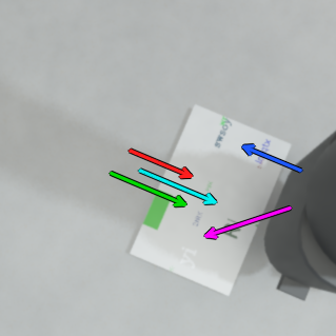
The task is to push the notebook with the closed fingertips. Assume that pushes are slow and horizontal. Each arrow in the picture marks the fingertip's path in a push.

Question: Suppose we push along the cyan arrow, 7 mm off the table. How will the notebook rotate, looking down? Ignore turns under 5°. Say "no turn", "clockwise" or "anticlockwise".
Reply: no turn
